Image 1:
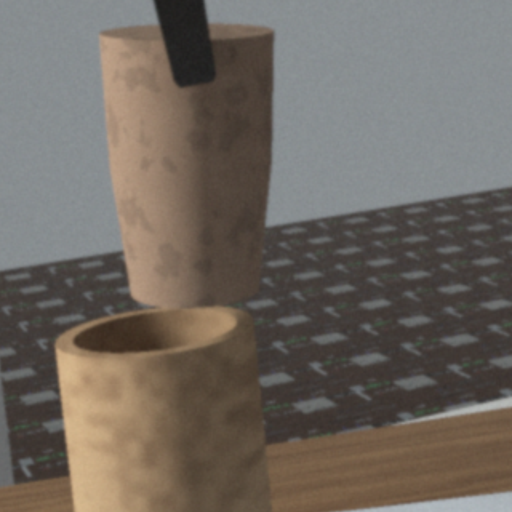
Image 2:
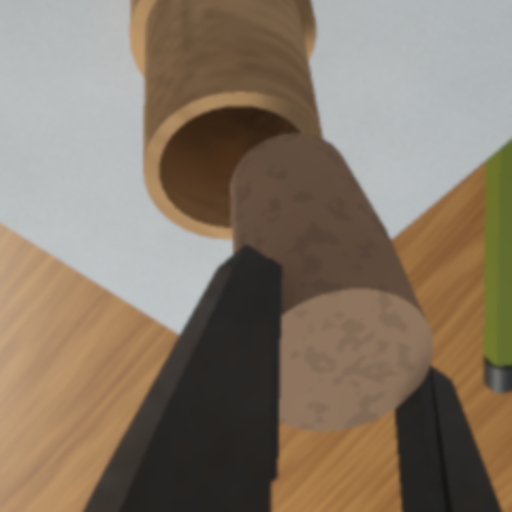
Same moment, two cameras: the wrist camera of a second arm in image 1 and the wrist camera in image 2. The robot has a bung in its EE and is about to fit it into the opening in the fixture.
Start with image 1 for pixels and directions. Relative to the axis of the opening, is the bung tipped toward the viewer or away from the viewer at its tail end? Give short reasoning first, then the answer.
If it were straight, the bung would be seen about 78° from end-on
It's seen about 74° from end-on
Its tail end leans 78 - 74 = 4° toward the viewer, so its leading end points away from the viewer
So: toward
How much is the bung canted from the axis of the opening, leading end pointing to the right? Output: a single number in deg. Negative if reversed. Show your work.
Leading end at (195, 290)
20 mm back along its center line: (189, 109)
If it were straight, that would be at (176, 108)
The difference has a component of 12.7 px to the right
At about 9.44 px/mm, that's 12.7 / 9.44 = 1.3 mm
Its tail end leans asin(1.3 / 20) = 4° that way, so its leading end points to the left
So: -4
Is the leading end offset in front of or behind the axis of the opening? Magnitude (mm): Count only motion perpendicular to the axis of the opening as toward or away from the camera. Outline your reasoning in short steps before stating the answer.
Image 1: leading end at (195, 290), opening at (155, 330)
Image 2: leading end at (289, 182), opening at (235, 168)
Let g be the gap along the axis, d the offset away from image 1's camera, and s the offset to the right in image 1
s ≈ 4.8 mm
In image 1 it looks 3.7 mm out along the axis: 0.97 g + 0.24 d = 3.7
In image 2 it looks 6.1 mm across the axis (right is positive): -0.73 d + 0.68 s = 6.1
Solving: g = 4.8 mm, d = -3.9 mm
So: 3.9 mm in front
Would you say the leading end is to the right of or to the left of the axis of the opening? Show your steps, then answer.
Leading end at (195, 290), opening at (155, 330)
Gap along the axis ≈ 4.8 mm
Pushed straight in, it lands at (199, 333)
Its miss has a component of 43.8 px to the right
Scale that way ≈ 9.17 px/mm
Offset = 43.8 / 9.17 = 4.8 mm
So: right
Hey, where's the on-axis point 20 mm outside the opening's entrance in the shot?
(136, 153)
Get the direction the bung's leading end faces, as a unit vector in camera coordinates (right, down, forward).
[0.00, 0.98, 0.18]
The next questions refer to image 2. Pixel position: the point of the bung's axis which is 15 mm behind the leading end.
(315, 269)
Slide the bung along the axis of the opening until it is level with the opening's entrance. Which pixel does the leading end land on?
(285, 157)
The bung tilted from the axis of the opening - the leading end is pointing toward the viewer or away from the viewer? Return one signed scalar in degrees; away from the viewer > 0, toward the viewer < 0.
0
